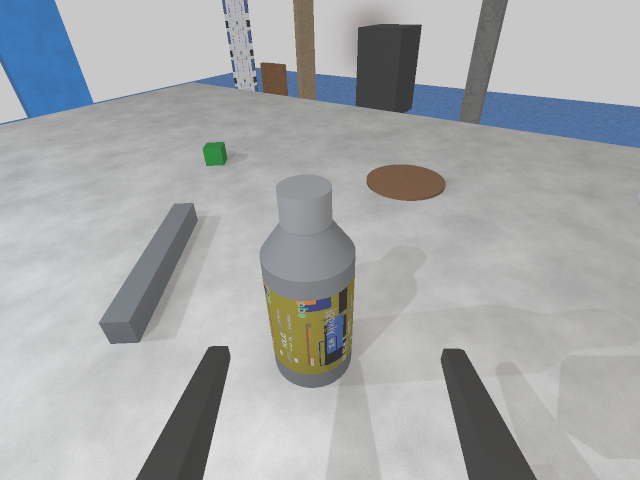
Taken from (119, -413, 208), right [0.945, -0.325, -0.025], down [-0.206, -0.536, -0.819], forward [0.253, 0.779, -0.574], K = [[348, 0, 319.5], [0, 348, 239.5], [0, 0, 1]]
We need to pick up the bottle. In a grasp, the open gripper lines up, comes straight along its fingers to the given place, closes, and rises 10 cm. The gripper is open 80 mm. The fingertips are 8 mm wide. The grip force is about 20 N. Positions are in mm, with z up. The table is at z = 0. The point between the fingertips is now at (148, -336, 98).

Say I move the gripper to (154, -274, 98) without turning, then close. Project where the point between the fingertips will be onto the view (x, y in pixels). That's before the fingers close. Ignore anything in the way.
(302, 256)

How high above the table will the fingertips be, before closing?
98 mm

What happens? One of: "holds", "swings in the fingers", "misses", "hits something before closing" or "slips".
slips
